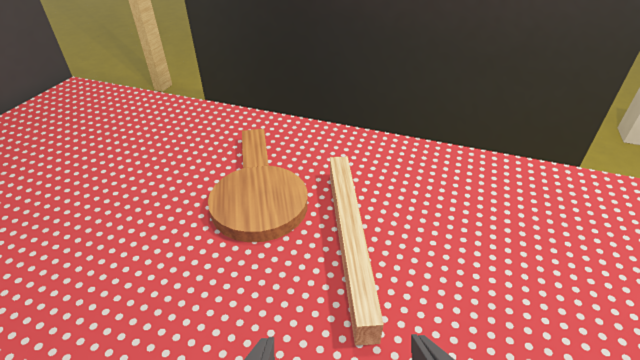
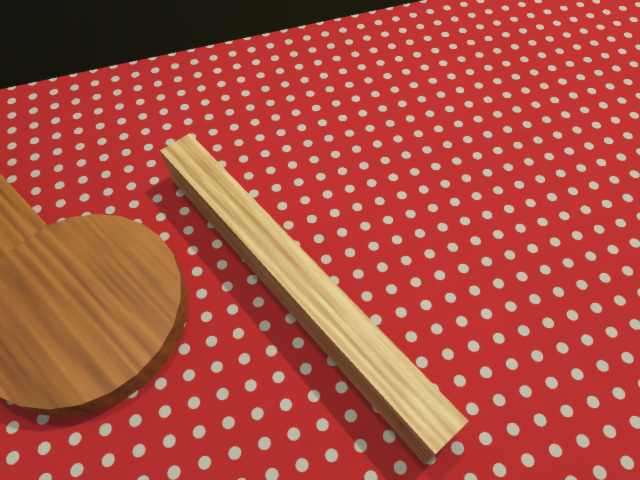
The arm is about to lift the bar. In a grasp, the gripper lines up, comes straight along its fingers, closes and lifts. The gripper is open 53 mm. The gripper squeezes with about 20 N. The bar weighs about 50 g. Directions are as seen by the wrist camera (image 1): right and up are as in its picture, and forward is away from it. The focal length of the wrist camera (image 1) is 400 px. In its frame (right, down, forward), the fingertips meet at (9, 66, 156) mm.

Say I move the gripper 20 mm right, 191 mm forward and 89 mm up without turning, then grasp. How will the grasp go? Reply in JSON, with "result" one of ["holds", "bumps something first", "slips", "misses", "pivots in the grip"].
{"result": "misses"}

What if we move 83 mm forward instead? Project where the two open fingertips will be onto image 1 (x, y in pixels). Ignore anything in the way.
(290, 290) and (379, 289)
